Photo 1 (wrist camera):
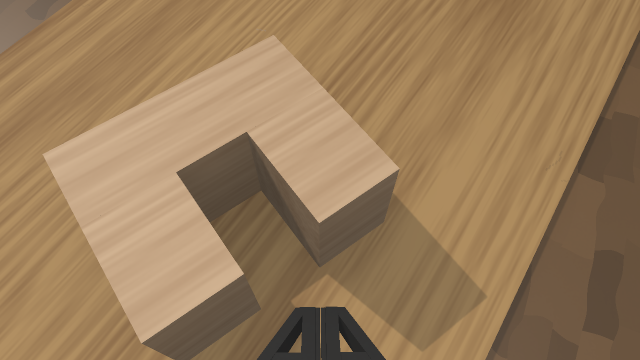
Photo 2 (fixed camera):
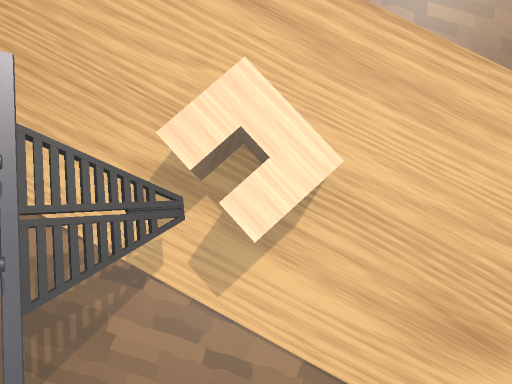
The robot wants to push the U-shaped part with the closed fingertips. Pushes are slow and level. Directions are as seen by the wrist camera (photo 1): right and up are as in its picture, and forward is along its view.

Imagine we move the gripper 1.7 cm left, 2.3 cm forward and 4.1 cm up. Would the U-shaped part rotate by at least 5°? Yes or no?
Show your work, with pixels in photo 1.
The push goes from (320, 314) to (262, 146).
In photo 1, it goes mostly up.
The center of mass is at (226, 185). Projected to the push's height, it's at (221, 171).
The push's line passes right of the center of mass.
Pushing up, right of the center of mass, turns it counterclockwise.
Answer: Yes
